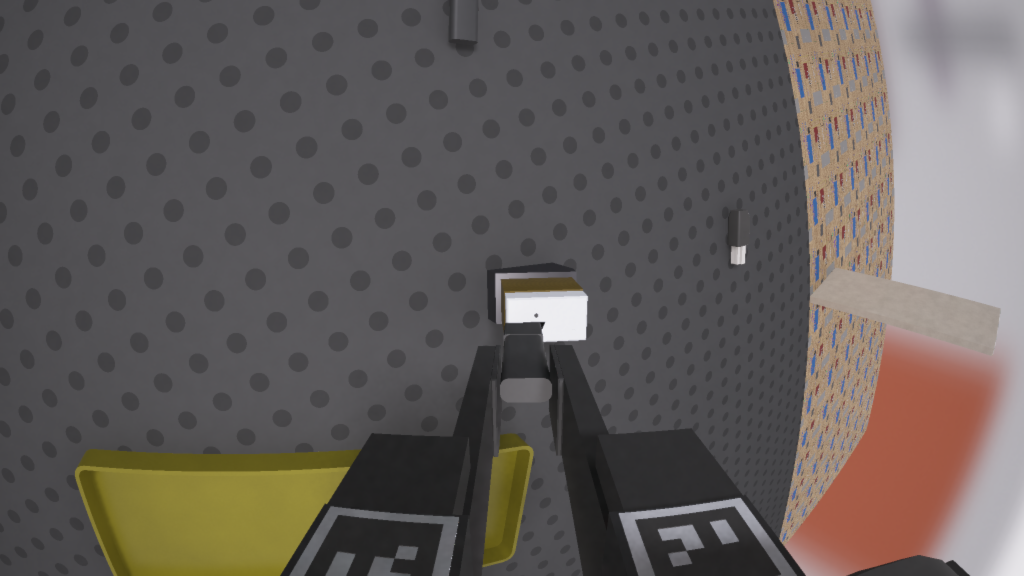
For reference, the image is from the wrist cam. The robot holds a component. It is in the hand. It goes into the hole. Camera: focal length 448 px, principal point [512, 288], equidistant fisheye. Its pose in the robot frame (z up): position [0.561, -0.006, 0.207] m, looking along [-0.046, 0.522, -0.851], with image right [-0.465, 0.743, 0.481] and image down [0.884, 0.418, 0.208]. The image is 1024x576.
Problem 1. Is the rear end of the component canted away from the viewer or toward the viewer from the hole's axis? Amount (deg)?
6.1° toward
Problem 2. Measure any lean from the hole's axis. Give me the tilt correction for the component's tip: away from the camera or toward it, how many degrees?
Toward the camera, 6.1°
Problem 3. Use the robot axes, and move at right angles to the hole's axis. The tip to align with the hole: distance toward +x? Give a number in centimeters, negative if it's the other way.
-0.27
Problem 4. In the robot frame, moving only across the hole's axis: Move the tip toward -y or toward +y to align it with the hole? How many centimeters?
0.48 cm +y
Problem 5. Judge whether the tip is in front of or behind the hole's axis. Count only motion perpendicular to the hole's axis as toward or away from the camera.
in front
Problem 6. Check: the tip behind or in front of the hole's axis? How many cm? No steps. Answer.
0.22 cm in front
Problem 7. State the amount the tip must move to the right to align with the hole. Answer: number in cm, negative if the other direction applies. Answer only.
0.56
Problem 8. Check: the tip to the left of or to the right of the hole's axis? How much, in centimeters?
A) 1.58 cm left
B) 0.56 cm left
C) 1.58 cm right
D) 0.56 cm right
B
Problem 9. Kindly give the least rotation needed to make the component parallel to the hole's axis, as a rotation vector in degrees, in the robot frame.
[-7, 1, 2]
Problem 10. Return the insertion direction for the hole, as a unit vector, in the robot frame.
[-0.22, 0.35, -0.91]
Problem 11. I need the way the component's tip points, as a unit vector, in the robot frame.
[-0.19, 0.45, -0.87]
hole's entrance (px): [536, 325]
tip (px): [522, 326]
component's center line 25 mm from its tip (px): [523, 342]
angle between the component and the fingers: 0.0°
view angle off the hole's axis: 20.3°
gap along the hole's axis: 0.06 cm
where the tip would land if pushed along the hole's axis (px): [522, 325]
